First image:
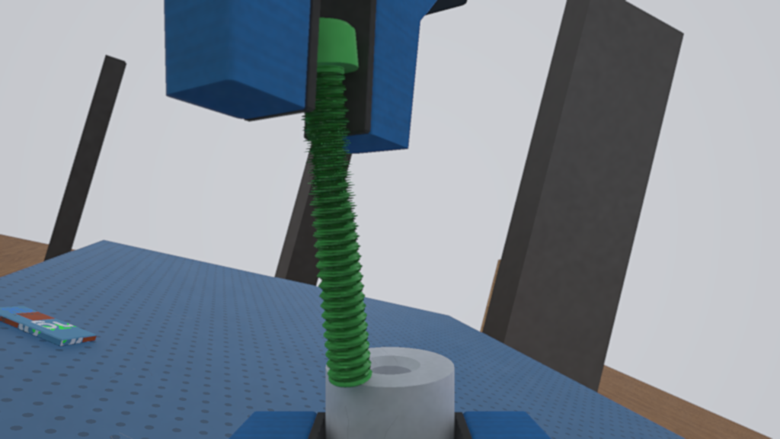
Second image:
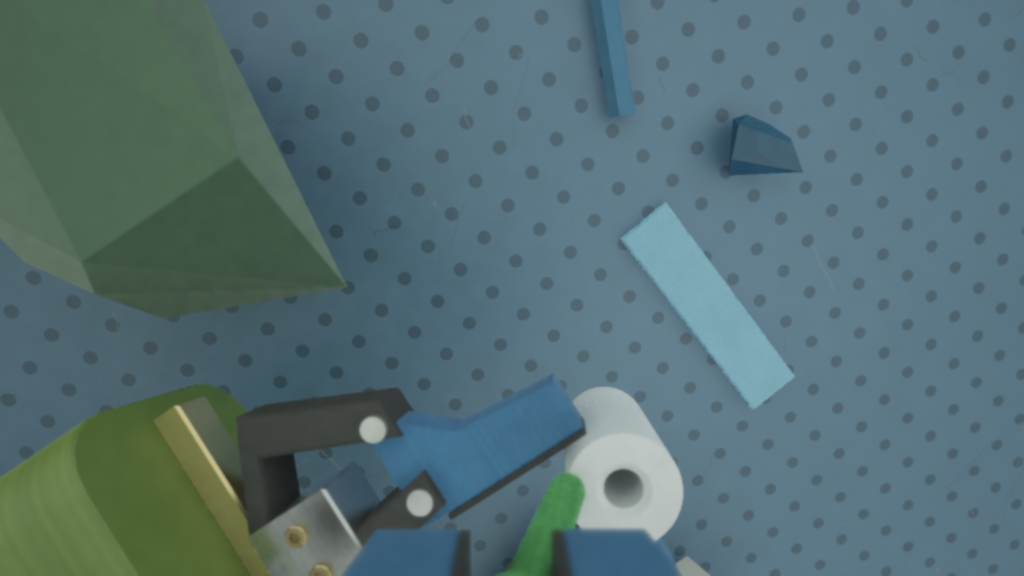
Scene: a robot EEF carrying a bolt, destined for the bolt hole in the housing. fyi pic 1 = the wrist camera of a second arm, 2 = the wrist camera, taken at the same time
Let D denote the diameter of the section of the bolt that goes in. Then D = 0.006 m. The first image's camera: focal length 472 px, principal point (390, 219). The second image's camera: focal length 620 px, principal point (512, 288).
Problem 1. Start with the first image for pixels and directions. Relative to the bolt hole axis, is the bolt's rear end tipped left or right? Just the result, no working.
left
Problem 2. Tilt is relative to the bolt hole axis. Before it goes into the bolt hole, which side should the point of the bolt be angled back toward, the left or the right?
It should be angled back toward the left.
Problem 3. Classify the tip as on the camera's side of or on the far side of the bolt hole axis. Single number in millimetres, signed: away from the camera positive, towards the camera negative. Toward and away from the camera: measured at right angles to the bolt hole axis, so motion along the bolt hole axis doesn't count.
-7
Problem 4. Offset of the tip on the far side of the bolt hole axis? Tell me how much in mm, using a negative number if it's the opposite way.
-7
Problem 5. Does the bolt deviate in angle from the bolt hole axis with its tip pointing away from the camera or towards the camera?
away
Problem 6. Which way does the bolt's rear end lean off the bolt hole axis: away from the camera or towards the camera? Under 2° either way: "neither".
towards
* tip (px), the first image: (350, 378)
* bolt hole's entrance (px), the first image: (390, 364)
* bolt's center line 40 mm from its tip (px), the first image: (320, 67)
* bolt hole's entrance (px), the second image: (624, 491)
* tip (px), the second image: (567, 489)
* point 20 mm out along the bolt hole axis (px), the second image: (640, 542)
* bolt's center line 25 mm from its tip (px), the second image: (541, 555)
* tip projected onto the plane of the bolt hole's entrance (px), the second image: (567, 488)
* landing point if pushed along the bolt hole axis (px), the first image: (350, 382)
